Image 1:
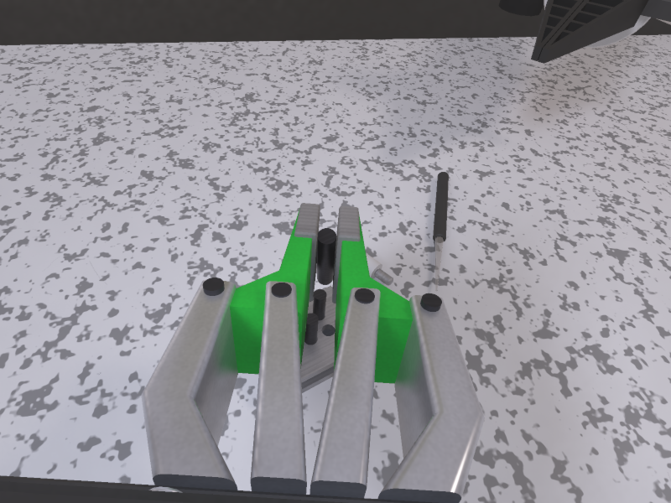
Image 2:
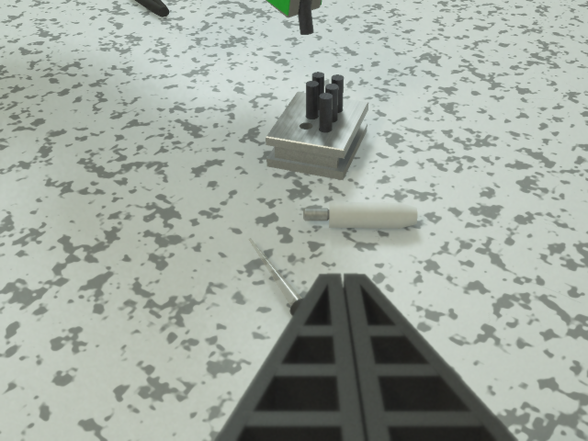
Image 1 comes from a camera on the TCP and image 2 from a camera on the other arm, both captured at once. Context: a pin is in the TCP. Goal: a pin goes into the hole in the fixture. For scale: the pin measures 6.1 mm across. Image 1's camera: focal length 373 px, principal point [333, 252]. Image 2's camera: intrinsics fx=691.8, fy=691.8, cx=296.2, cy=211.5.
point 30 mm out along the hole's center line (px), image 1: [332, 293]
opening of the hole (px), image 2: [306, 126]
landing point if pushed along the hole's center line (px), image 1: [320, 336]
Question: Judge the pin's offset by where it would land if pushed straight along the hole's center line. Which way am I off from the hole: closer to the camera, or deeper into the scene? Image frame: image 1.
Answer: Closer to the camera.
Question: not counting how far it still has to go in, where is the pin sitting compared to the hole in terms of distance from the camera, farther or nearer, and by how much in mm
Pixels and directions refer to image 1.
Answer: nearer, 3.5 mm
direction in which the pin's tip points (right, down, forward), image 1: [-0.04, 0.51, 0.86]
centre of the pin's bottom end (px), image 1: [325, 277]
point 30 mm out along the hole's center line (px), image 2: [305, 67]
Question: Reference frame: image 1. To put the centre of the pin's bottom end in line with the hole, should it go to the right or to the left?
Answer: right
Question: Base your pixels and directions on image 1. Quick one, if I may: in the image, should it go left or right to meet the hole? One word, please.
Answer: right
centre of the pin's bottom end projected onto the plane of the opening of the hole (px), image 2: [307, 120]
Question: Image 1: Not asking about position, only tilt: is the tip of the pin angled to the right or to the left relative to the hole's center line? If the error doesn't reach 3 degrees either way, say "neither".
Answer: neither
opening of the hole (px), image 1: [328, 330]
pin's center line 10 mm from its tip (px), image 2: [304, 10]
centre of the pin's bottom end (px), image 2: [307, 33]
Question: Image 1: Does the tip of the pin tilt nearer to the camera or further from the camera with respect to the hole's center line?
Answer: further
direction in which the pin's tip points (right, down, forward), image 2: [0.13, 0.87, 0.47]
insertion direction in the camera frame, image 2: [0.01, 0.79, 0.61]
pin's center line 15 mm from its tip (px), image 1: [325, 258]
